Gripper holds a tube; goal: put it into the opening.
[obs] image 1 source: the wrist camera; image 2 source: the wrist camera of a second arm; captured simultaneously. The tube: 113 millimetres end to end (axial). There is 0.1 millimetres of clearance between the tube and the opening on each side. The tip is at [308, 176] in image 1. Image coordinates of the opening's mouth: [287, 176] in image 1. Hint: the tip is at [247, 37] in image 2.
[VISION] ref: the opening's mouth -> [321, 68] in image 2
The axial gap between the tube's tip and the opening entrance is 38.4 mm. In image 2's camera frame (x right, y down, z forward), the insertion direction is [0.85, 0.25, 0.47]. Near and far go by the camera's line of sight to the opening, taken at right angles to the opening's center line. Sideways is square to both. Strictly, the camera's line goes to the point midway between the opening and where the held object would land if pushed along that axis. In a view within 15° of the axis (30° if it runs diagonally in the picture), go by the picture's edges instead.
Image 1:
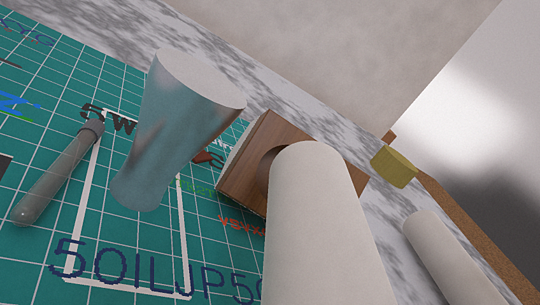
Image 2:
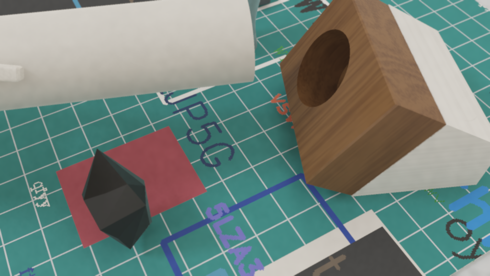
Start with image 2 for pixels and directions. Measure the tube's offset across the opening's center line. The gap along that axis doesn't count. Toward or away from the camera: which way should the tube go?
Toward the camera

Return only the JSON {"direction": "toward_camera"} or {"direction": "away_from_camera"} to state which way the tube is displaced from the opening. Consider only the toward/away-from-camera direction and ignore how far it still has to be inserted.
{"direction": "away_from_camera"}

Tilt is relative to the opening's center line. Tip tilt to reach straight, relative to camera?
16° away from the camera.

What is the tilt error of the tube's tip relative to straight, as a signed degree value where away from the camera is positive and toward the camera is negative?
-16°

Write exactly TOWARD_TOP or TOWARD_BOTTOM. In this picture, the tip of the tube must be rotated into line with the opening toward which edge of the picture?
TOWARD_BOTTOM

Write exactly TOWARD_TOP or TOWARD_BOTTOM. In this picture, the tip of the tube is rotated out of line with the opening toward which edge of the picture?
TOWARD_TOP
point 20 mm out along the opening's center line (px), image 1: [298, 176]
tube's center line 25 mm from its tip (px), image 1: [312, 206]
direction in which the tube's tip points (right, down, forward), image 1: [0.03, -0.41, 0.91]
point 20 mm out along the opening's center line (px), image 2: [285, 53]
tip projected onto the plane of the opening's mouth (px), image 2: [320, 67]
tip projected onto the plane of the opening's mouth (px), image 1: [285, 176]
